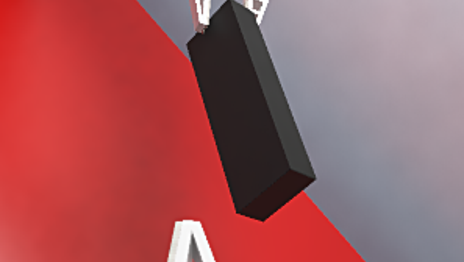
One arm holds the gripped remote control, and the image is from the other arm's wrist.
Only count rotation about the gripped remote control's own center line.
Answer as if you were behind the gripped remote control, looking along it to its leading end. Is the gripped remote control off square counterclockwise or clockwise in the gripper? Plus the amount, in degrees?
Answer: Counterclockwise, 15.1 deg
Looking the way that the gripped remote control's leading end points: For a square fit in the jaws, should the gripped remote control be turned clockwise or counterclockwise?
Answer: Clockwise
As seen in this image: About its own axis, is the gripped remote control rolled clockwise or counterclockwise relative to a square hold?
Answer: Clockwise
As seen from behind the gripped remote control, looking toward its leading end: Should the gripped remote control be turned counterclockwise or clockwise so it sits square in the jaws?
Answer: Clockwise
